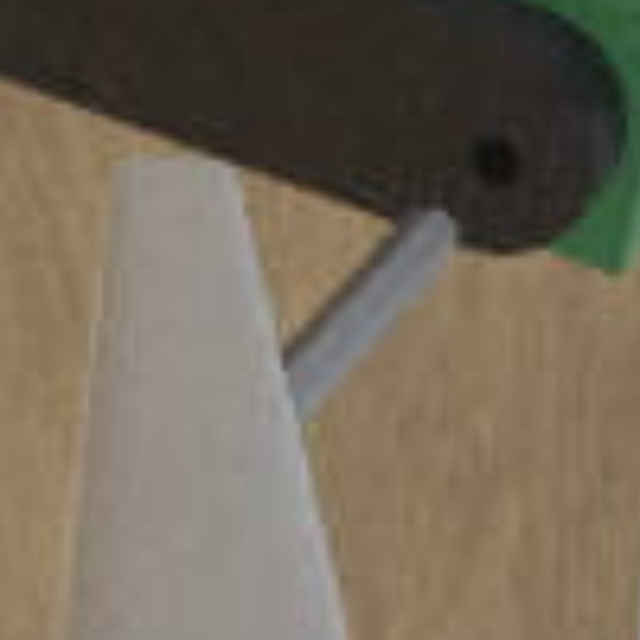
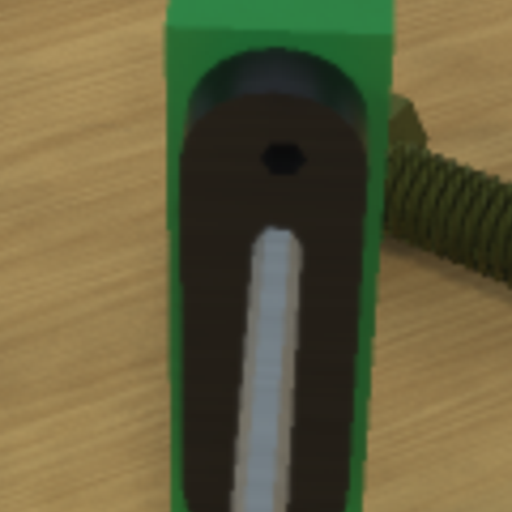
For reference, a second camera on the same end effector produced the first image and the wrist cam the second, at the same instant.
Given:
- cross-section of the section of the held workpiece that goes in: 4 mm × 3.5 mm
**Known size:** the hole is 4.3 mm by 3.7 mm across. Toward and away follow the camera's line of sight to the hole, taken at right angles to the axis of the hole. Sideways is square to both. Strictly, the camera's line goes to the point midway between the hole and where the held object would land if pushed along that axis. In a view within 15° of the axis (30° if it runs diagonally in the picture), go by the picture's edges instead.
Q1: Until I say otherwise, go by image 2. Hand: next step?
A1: It's lined up and straight, so slide it straight in.
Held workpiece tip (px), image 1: [433, 229]
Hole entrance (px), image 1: [495, 161]
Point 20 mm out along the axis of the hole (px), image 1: [386, 280]
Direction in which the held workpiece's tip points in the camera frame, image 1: [0.44, -0.40, 0.80]
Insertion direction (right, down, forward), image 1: [0.45, -0.40, 0.80]
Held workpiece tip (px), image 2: [277, 243]
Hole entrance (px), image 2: [283, 158]
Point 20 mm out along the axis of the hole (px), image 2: [273, 308]
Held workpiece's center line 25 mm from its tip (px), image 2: [263, 455]
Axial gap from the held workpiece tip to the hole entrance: 11.8 mm
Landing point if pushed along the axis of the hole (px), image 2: [283, 158]
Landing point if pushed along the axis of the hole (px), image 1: [496, 161]
